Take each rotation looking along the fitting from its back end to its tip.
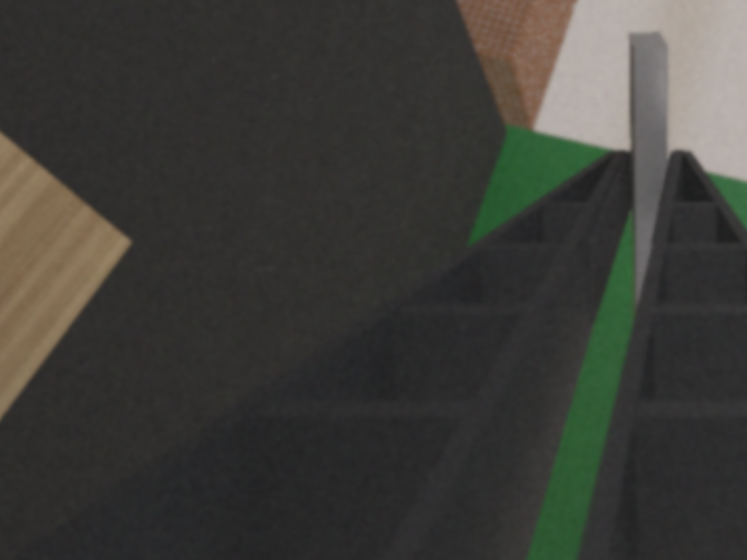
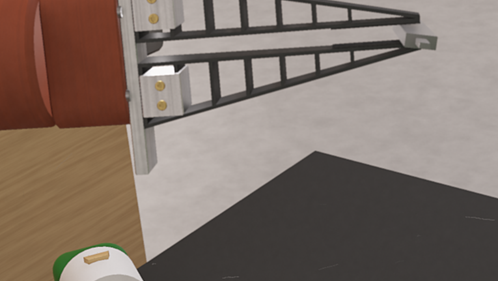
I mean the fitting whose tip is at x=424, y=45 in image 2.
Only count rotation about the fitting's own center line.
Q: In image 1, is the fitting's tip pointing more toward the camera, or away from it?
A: away
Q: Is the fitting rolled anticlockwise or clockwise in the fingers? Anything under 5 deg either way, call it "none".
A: anticlockwise
